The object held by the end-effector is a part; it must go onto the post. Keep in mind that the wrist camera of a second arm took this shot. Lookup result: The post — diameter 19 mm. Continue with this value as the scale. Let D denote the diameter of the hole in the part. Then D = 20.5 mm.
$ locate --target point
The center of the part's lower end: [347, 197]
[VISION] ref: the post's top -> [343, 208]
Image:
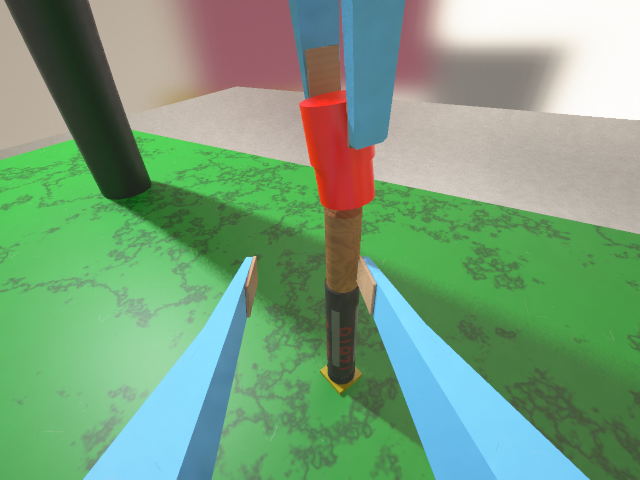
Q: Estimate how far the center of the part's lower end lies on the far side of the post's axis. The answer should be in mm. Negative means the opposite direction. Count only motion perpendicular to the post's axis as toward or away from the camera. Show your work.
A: Leading end at [347, 197], post at [343, 208]
Gap along the axis ≈ 8.8 mm
Pushed straight on, it lands at [346, 213]
Its miss has a component of 4.7 px closer to the camera
Scale that way ≈ 1.06 px/mm
Offset = 4.7 / 1.06 = 4.4 mm
So: -4.4
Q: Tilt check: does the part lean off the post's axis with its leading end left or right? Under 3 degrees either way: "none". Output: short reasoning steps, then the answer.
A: Leading end at [347, 197]
30 mm back along its center line: [339, 131]
If it were straight, that would be at [348, 131]
The difference has a component of 9.9 px left
At about 2.45 px/mm, that's 9.9 / 2.45 = 4.0 mm
Its upper end leans asin(4.0 / 30) = 8° that way, so its leading end points right
So: Right
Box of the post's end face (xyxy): [324, 199, 362, 218]
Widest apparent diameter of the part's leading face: 55 px
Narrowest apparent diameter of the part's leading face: 24 px
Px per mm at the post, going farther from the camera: 1.0
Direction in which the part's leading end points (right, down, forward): [0.17, 0.81, 0.56]
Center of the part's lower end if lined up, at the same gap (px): [343, 192]
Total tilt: 8 degrees
